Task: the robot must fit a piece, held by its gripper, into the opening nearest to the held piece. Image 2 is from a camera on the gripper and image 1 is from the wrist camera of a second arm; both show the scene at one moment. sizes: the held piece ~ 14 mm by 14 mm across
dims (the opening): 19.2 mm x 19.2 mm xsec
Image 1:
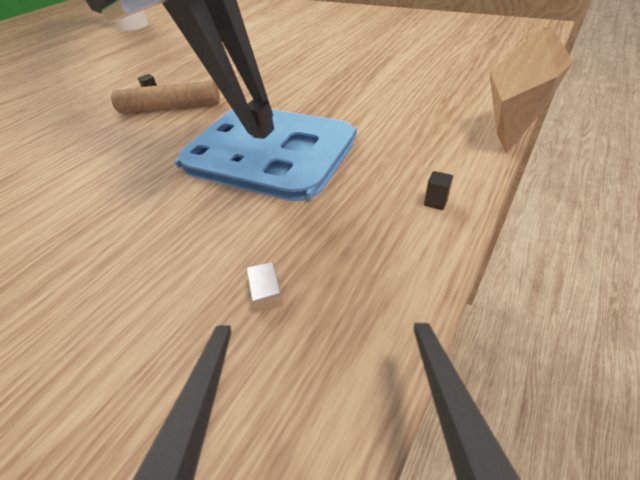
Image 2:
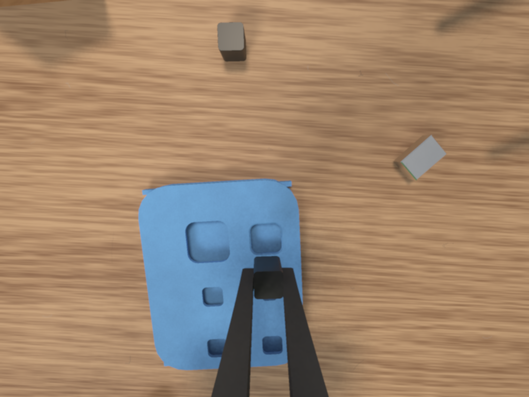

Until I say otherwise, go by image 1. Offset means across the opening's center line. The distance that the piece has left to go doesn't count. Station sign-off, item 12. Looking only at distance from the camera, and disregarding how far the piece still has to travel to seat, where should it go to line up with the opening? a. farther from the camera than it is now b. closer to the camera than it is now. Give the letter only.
b

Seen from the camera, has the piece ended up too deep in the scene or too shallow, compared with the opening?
Too deep

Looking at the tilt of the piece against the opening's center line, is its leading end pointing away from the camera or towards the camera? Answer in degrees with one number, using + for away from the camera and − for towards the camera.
+1.2

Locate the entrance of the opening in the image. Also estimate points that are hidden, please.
[278, 166]

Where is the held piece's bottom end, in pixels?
[262, 131]

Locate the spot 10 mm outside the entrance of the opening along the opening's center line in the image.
[276, 155]

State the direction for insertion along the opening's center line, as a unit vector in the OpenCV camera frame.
[0.07, 0.70, 0.71]

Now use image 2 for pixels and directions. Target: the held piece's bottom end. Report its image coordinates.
[267, 268]

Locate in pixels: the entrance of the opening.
[266, 238]

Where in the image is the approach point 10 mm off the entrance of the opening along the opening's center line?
[266, 243]

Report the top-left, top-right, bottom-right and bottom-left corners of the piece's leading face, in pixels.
[253, 256], [280, 255], [280, 280], [254, 281]

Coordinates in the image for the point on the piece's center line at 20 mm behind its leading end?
[268, 285]

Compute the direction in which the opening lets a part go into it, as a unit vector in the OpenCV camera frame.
[0.00, -0.16, 0.99]

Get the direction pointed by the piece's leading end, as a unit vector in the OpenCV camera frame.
[-0.03, -0.16, 0.99]

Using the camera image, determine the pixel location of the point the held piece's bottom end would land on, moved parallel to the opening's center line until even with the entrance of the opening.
[266, 251]

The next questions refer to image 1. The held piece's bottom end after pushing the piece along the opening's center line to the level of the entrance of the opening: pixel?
[268, 164]
